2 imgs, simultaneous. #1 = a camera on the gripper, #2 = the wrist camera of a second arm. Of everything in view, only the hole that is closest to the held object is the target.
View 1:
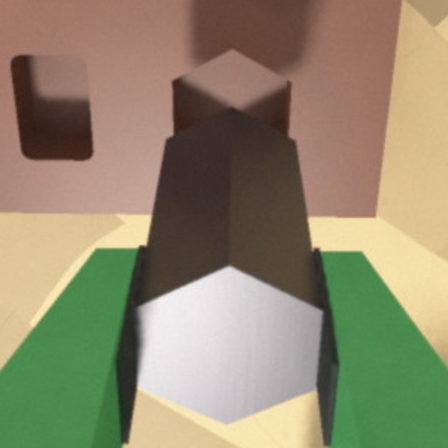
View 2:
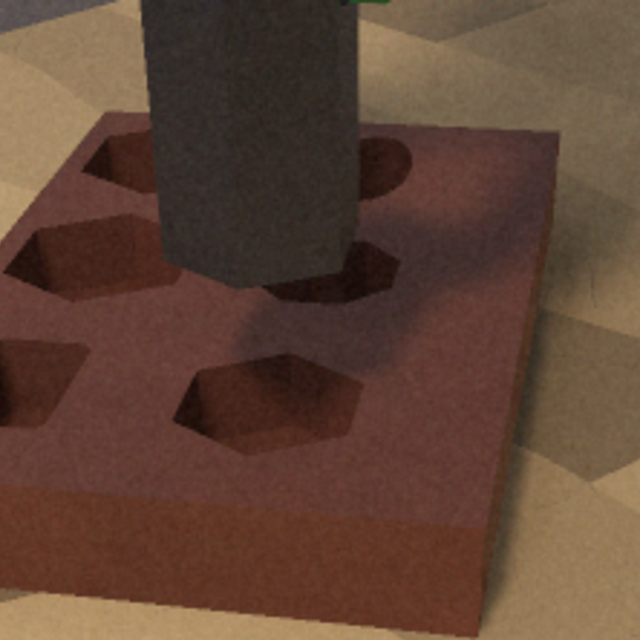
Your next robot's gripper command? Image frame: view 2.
It's lined up and straight, so slide it straight in.

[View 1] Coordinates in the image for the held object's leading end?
(230, 172)

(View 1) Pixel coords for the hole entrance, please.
(231, 112)

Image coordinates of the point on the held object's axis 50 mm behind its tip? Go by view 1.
(228, 327)

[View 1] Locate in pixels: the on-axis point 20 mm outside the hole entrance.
(230, 149)

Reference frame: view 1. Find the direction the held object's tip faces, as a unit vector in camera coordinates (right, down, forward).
[-0.01, -0.43, 0.90]

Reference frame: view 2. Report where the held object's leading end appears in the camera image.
(262, 243)

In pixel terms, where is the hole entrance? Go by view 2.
(269, 401)

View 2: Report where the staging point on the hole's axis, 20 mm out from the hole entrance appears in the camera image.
(265, 298)

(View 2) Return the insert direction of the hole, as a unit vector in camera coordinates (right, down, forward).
[0.03, 0.75, 0.66]

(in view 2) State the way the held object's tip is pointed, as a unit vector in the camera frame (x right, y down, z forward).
[0.03, 0.75, 0.66]

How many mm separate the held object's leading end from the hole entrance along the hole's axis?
30 mm

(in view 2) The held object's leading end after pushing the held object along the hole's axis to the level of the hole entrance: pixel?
(269, 403)

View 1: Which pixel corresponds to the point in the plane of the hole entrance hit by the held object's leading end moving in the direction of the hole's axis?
(231, 114)
